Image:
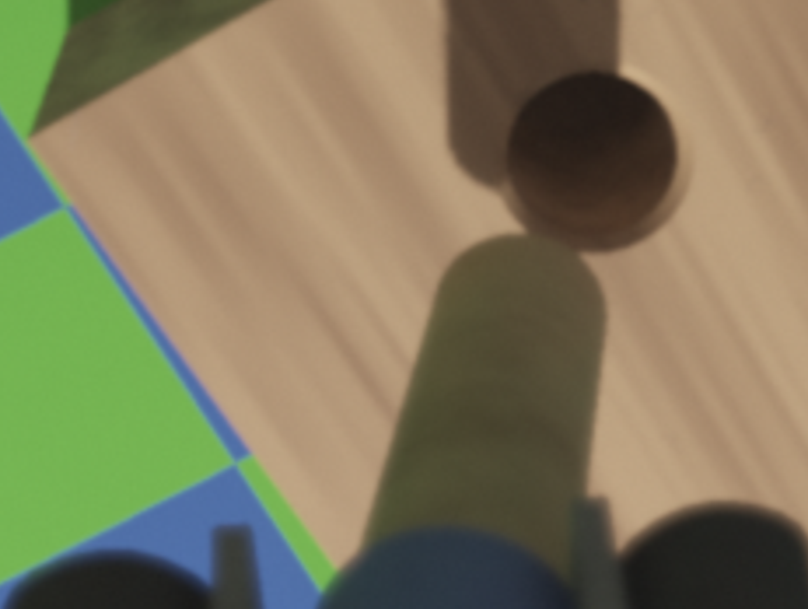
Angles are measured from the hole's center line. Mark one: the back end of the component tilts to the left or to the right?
left
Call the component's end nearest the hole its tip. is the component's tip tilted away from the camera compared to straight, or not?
yes
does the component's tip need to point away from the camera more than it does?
no
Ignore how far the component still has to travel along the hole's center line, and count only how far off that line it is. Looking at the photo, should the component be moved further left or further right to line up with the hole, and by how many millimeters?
Further right, 8 mm
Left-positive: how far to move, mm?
-8 mm
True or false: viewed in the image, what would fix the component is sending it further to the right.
True
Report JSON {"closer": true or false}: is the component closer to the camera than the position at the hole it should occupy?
{"closer": false}
